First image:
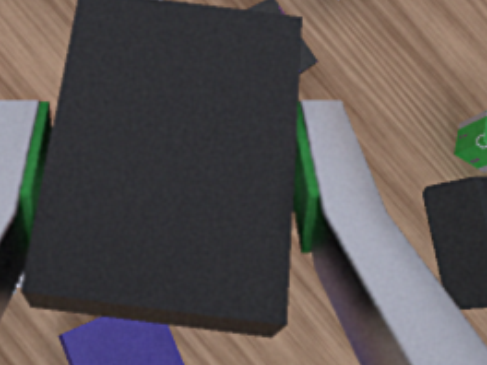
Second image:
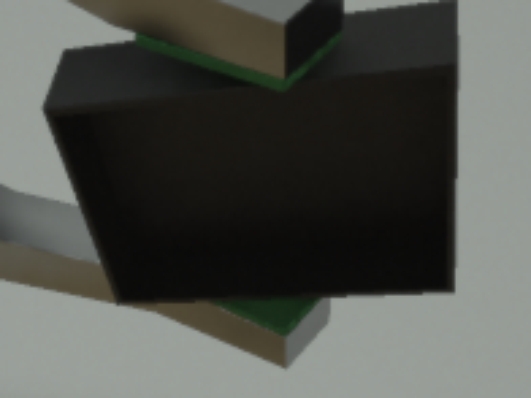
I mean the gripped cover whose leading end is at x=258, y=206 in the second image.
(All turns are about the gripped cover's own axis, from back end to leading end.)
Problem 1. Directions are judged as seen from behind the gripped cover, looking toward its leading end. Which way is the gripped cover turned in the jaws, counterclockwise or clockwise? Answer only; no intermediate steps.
Clockwise
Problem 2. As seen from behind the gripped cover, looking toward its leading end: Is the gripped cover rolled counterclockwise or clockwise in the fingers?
Clockwise
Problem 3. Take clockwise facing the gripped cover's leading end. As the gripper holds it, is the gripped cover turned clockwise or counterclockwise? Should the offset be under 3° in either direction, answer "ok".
Counterclockwise
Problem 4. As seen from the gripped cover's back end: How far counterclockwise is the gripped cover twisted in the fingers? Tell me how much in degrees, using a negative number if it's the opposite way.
-7
